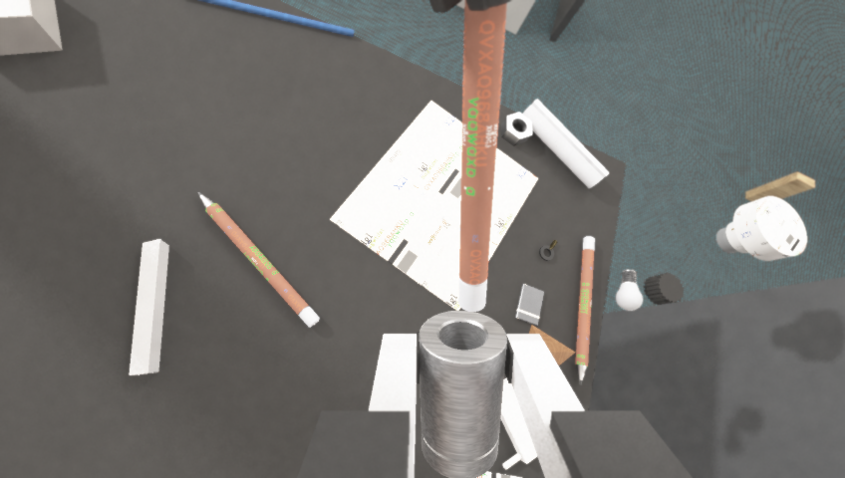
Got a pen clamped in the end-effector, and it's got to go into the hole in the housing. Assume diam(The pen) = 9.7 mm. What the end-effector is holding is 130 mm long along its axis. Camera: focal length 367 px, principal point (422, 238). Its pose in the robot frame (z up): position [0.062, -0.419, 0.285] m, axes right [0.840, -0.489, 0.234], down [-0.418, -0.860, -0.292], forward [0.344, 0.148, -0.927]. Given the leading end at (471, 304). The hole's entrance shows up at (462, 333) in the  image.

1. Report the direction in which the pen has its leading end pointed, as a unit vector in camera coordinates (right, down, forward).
[0.04, 0.85, 0.52]
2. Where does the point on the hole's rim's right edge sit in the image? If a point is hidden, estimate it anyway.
(486, 335)
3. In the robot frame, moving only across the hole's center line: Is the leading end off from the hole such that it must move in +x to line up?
no
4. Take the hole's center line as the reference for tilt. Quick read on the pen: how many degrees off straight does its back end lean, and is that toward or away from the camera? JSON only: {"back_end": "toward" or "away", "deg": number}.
{"back_end": "toward", "deg": 11}
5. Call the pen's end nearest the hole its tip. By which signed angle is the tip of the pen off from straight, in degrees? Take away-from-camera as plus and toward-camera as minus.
+11°
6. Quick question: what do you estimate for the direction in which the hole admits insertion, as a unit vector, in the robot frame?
[-0.25, -0.76, -0.60]
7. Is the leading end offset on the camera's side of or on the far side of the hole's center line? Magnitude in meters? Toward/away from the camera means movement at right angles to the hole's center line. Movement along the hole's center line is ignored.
0.002 m to the far side
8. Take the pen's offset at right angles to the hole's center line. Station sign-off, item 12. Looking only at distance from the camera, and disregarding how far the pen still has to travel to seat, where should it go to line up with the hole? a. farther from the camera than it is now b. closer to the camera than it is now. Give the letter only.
b
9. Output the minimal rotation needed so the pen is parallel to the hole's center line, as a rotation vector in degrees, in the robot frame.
[-8, 6, -3]
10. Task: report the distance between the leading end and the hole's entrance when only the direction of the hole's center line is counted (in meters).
0.011
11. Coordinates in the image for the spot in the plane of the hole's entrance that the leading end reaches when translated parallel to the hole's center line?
(470, 330)
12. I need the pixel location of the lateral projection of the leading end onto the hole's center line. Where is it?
(463, 307)
